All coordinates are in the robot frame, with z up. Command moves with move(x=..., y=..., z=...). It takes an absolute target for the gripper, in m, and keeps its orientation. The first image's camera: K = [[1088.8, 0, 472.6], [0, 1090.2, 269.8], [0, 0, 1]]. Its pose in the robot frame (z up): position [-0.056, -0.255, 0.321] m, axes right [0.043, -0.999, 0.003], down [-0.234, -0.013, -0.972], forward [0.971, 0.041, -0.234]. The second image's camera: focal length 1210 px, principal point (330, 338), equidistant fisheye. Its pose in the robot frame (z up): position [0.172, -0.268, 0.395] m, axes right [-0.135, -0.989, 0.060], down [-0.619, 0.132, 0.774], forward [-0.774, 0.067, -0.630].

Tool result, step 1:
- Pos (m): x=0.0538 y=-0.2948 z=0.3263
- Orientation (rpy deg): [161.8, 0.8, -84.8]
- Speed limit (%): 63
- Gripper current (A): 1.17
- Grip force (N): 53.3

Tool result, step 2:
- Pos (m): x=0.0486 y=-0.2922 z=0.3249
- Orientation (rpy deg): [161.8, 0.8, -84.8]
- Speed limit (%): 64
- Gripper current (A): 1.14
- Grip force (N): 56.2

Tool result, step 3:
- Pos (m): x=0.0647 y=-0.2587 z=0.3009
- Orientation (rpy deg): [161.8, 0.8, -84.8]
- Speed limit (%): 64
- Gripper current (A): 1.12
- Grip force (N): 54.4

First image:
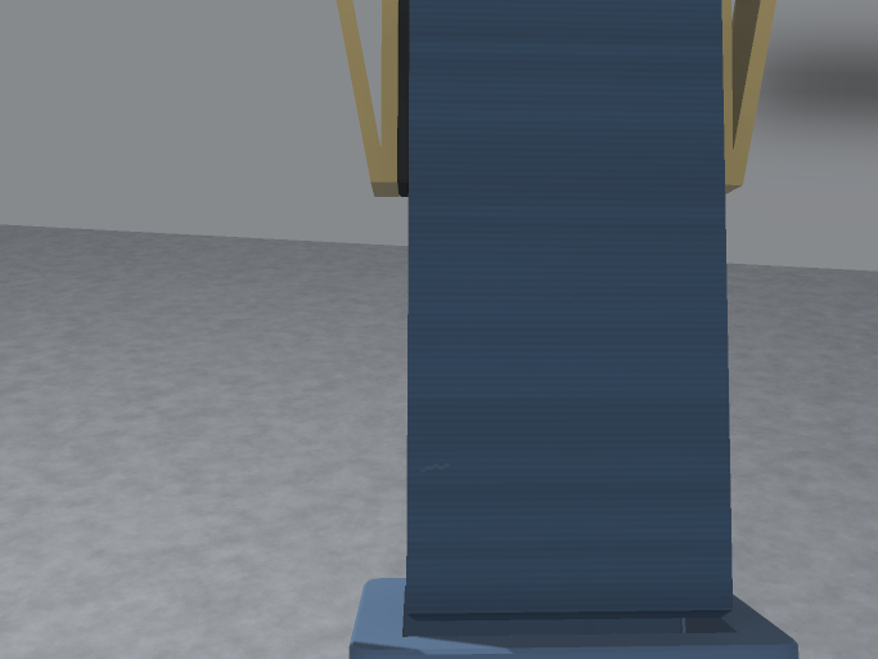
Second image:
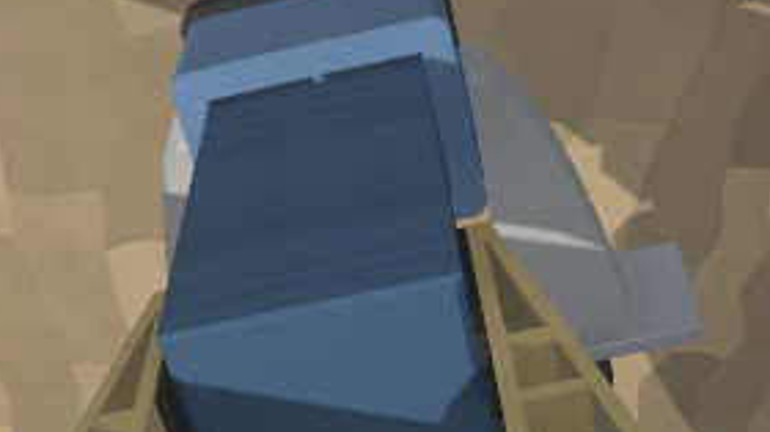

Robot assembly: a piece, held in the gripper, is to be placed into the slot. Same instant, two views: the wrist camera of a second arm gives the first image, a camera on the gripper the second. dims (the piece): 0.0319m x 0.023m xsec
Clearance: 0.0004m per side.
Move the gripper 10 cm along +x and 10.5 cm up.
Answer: move(x=0.1647, y=-0.2587, z=0.4059)
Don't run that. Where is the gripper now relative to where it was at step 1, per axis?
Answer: x=0.0109 y=0.0361 z=-0.0254
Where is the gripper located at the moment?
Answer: x=0.0647 y=-0.2587 z=0.3009
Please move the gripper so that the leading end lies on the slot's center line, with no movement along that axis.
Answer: move(x=0.0647, y=-0.2587, z=0.3009)
